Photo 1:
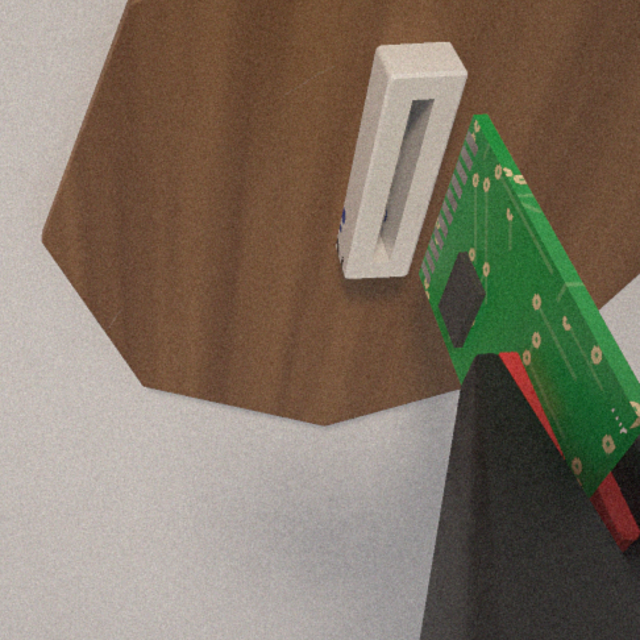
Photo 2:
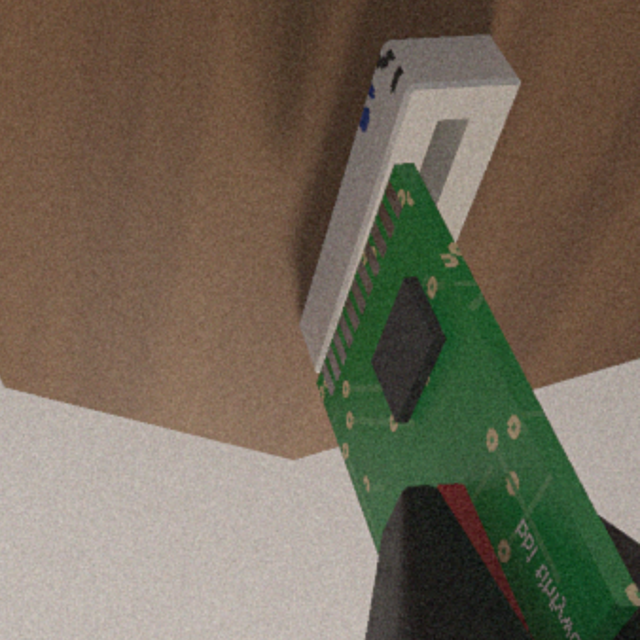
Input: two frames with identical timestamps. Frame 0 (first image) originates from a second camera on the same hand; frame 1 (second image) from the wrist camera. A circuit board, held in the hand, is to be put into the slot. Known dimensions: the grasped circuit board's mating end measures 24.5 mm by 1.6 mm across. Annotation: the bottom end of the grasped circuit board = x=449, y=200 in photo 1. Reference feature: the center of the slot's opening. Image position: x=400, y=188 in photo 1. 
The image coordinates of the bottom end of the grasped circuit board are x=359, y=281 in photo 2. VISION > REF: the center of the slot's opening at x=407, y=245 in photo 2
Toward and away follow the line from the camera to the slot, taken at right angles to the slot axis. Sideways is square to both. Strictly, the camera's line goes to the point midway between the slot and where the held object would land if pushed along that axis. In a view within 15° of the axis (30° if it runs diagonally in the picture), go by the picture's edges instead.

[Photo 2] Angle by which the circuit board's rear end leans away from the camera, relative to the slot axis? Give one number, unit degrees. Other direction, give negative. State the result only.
0

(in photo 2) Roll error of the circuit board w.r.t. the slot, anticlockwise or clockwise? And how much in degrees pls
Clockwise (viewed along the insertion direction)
1 deg clockwise

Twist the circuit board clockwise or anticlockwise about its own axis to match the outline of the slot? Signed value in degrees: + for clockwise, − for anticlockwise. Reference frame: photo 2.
-1

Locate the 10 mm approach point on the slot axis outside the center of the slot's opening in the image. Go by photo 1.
x=420, y=238

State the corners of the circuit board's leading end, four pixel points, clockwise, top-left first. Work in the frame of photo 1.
x=472, y=113, x=486, y=113, x=429, y=272, x=418, y=272

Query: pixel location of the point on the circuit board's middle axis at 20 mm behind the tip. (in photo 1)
x=500, y=313

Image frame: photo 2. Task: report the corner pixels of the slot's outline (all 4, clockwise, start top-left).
x=437, y=120, x=469, y=118, x=382, y=349, x=355, y=350

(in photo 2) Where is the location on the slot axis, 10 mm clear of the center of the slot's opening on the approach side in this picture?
x=442, y=319

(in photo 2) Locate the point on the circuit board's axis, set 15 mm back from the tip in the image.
x=411, y=401

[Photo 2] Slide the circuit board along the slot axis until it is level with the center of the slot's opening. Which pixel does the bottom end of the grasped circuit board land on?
x=348, y=254

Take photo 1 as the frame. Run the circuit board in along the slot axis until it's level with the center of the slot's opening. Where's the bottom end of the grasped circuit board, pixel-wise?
x=441, y=181
